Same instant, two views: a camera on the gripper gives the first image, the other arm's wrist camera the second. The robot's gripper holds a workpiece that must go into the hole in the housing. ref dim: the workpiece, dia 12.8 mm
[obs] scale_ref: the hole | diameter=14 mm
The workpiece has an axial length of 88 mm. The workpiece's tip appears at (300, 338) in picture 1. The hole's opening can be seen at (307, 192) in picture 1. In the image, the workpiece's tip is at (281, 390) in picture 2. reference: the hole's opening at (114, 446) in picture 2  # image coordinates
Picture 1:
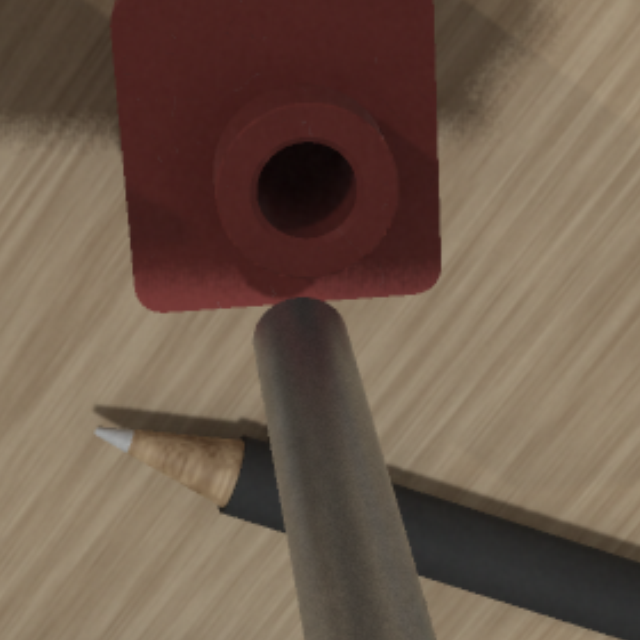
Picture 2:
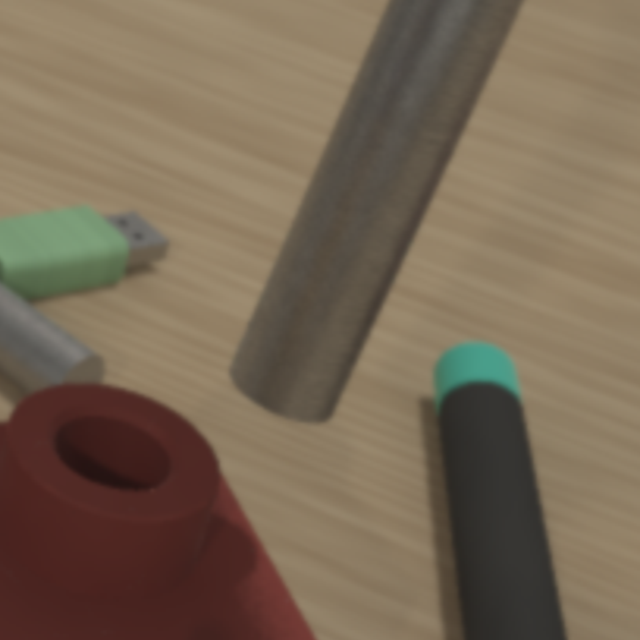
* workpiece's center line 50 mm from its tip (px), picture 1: (355, 577)
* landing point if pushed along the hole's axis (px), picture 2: (258, 460)
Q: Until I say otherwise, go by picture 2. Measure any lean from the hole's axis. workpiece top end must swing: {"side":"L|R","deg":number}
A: {"side":"L","deg":6}
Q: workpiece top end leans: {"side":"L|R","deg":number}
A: {"side":"R","deg":6}
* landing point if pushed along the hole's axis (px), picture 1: (294, 311)
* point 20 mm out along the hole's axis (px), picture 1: (319, 238)
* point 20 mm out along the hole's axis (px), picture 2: (153, 303)
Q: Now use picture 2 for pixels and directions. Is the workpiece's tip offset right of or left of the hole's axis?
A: right
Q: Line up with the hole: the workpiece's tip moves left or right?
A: left
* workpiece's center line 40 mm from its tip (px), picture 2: (418, 84)
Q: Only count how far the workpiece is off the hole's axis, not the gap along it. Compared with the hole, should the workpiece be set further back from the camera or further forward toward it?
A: Further forward
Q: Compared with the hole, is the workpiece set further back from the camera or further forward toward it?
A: Further back
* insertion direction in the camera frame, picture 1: [0.00, -0.29, 0.96]
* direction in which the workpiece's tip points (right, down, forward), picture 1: [-0.05, -0.43, 0.90]
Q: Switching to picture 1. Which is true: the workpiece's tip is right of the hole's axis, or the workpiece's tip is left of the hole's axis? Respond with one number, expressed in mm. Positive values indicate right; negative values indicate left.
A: -5.4
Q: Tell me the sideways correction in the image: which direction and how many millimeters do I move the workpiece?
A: Right, 5.4 mm
